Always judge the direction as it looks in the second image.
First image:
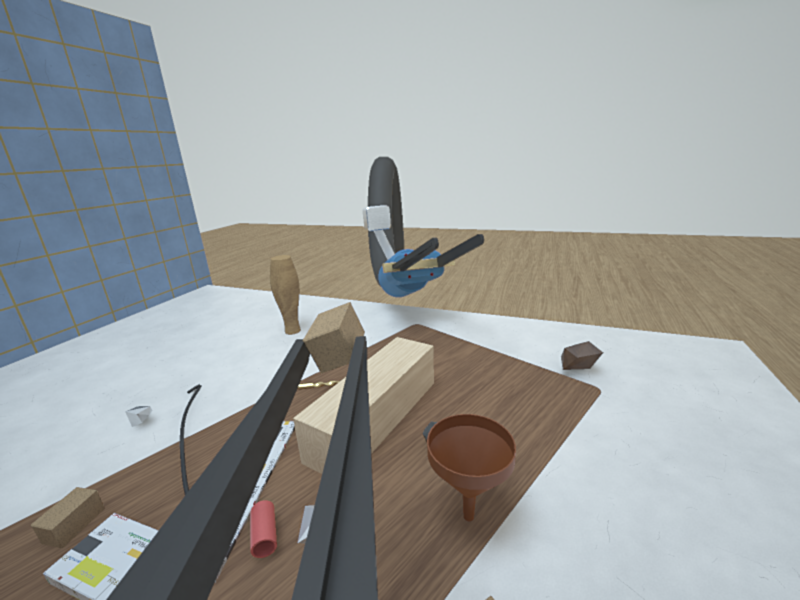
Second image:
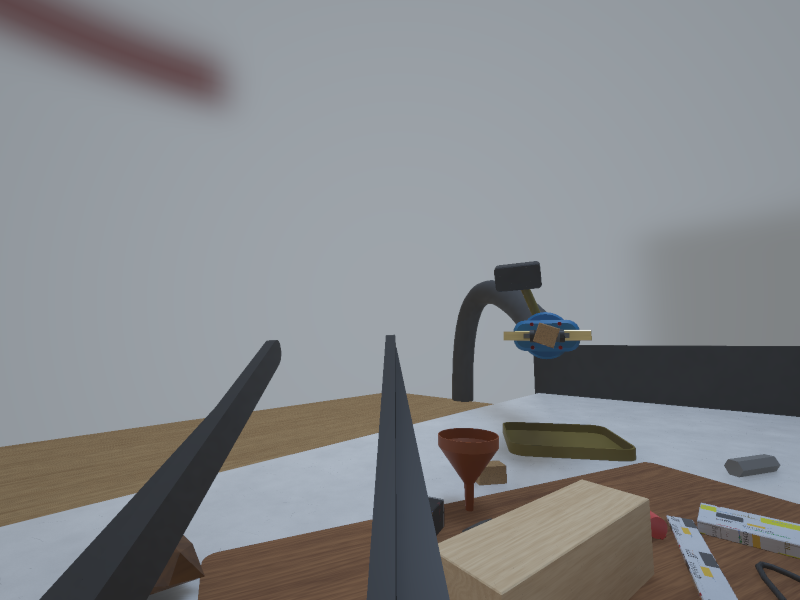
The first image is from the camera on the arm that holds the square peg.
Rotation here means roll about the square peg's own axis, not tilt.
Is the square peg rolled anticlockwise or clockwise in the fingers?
Clockwise
